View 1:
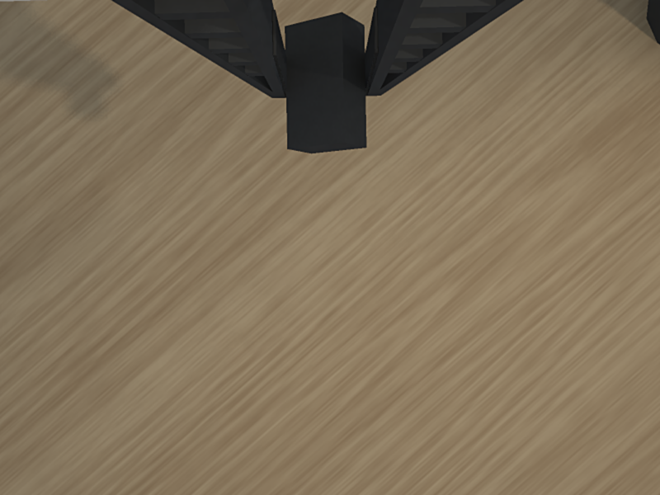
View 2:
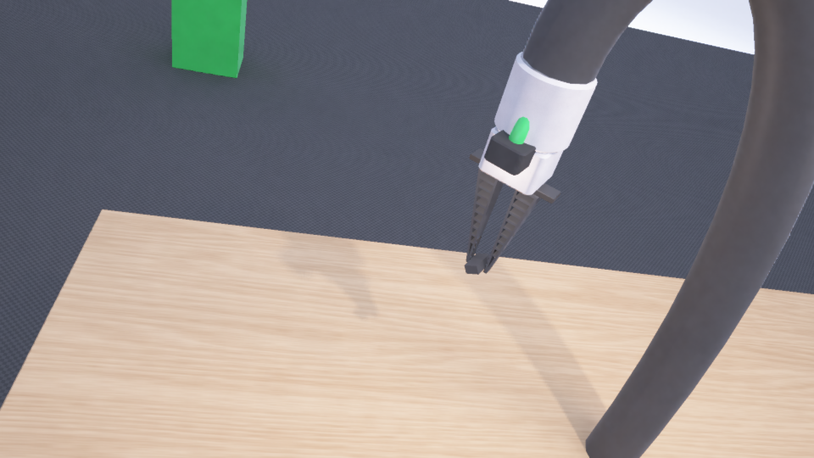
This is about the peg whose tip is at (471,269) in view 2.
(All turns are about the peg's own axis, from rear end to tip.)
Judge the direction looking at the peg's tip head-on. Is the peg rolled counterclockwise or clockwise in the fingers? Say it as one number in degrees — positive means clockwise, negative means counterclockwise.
-31.8
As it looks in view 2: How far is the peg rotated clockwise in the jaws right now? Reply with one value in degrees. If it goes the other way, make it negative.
-31.8
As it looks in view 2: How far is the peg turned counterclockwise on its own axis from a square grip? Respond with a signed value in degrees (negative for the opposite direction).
+31.8
